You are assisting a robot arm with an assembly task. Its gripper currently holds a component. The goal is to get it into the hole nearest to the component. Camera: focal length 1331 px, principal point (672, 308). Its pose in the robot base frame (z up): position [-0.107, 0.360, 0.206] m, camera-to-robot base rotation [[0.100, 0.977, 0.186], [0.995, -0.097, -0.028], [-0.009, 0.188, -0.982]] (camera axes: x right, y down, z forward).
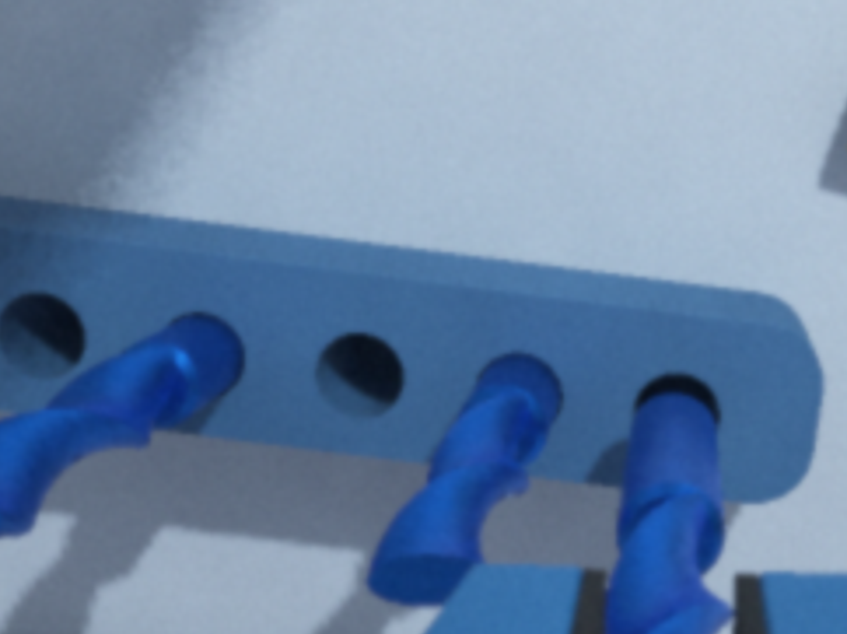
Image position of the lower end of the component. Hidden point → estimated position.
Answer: (673, 433)

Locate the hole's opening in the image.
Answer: (676, 415)

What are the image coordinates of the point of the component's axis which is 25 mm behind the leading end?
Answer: (671, 489)

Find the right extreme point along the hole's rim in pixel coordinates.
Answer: (720, 416)

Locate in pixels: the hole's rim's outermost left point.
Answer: (631, 414)

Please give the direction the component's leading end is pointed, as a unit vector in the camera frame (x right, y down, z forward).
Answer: [0.01, -0.18, 0.98]

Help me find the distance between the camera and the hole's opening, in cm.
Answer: 19.7 cm

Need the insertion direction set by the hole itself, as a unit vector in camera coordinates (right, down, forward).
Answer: [0.01, -0.19, 0.98]

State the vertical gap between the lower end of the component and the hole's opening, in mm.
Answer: 9 mm

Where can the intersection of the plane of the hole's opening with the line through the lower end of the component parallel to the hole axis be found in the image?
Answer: (673, 415)

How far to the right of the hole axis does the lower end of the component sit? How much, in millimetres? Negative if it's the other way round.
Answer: 0

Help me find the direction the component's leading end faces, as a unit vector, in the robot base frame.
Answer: [0.01, 0.00, -1.00]

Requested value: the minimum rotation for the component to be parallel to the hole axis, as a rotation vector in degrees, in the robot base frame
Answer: [0, 0, 0]

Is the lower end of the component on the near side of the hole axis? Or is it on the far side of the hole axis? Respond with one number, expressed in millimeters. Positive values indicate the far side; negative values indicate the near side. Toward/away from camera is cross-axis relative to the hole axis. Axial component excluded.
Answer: 0

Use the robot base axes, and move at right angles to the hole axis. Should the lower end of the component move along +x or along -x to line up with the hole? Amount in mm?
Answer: 0 mm

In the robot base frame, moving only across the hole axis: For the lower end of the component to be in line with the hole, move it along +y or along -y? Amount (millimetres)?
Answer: 0 mm

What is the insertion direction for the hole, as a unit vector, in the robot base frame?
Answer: [0.00, 0.00, -1.00]
